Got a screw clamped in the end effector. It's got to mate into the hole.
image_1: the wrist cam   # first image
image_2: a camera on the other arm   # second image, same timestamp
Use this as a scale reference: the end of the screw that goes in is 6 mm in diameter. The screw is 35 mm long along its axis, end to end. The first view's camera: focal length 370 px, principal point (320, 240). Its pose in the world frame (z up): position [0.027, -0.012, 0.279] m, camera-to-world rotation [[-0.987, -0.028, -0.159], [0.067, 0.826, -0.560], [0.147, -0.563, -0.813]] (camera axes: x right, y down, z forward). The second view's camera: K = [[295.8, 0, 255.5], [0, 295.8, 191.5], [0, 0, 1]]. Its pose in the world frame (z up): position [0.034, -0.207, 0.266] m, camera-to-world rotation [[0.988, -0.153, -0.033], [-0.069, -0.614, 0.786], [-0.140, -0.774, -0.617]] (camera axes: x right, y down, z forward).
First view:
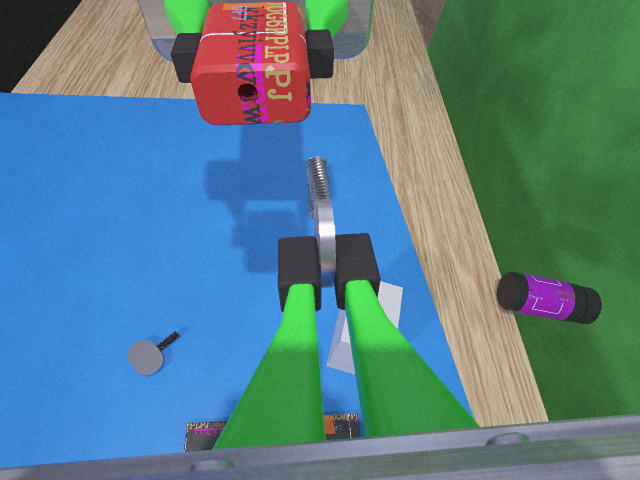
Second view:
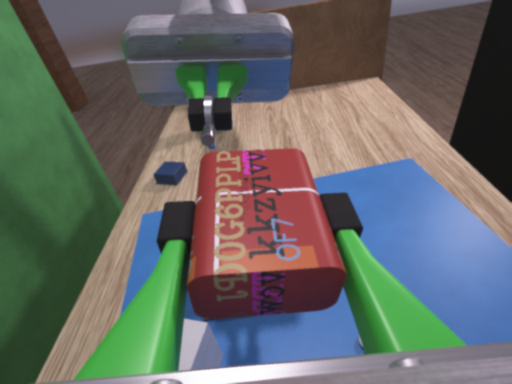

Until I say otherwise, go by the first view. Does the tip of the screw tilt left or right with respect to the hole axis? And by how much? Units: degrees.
Left, 1 deg
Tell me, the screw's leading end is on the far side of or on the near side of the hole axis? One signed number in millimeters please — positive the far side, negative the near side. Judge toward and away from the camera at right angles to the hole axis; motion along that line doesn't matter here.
+4
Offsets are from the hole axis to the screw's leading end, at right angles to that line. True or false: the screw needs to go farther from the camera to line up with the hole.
False
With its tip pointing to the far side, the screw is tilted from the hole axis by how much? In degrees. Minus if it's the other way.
-12
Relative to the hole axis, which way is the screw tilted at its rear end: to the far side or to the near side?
Far side
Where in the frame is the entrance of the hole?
(247, 92)
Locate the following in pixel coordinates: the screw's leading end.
(316, 162)
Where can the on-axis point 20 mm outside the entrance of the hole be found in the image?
(244, 131)
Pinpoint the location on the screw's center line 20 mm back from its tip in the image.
(321, 224)
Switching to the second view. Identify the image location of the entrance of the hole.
(256, 166)
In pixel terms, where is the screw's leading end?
(207, 140)
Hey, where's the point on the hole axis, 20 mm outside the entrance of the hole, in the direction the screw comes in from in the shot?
(252, 137)
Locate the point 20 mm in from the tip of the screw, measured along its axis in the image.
(209, 126)
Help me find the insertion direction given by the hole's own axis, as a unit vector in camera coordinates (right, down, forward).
[0.08, 0.67, -0.74]
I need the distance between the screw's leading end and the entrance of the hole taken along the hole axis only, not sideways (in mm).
28 mm
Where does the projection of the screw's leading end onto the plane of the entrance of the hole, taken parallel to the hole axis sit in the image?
(204, 181)
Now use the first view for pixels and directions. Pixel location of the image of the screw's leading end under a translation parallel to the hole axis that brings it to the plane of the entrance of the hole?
(310, 106)
